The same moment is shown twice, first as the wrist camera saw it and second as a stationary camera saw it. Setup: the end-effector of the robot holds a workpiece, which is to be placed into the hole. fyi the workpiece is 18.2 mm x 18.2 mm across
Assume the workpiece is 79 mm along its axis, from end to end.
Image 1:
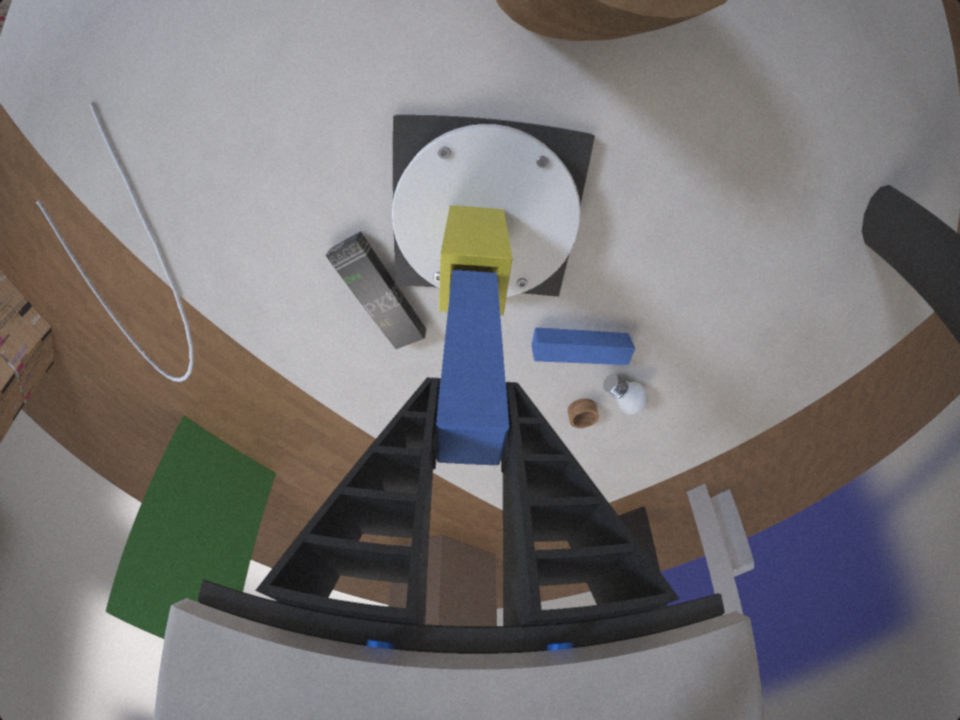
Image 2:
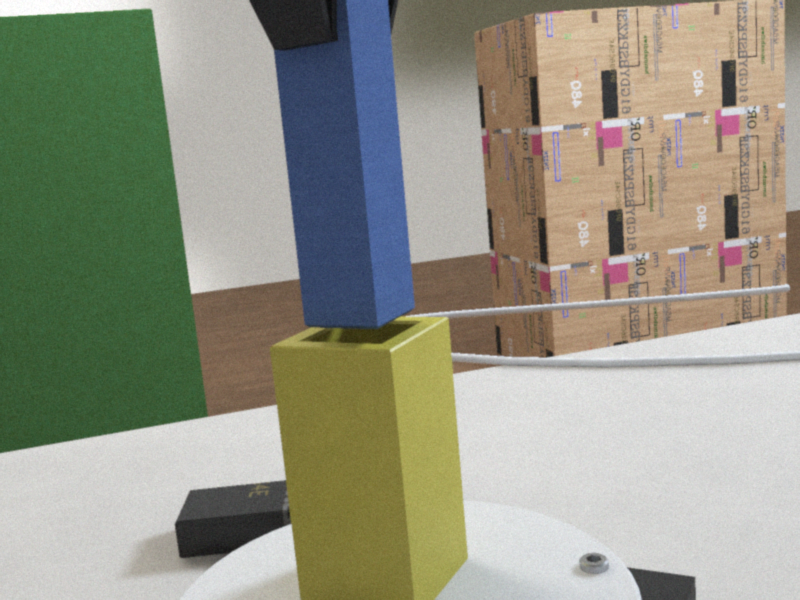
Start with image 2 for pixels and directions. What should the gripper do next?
It's lined up and straight, so push it straight in.
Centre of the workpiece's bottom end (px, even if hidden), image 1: (473, 289)
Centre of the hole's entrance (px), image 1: (473, 286)
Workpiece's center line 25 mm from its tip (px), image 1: (472, 325)
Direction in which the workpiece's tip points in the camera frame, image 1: [0.00, -0.68, 0.73]
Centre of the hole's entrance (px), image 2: (361, 330)
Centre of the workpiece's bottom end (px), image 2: (361, 319)
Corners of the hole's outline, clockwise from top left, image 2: (302, 340), (345, 320), (419, 321), (379, 343)
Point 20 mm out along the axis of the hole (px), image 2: (352, 242)
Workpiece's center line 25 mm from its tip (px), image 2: (350, 208)
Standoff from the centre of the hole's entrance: 2.6 mm
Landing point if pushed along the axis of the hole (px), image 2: (362, 330)
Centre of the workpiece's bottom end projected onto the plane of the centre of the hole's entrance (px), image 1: (473, 286)
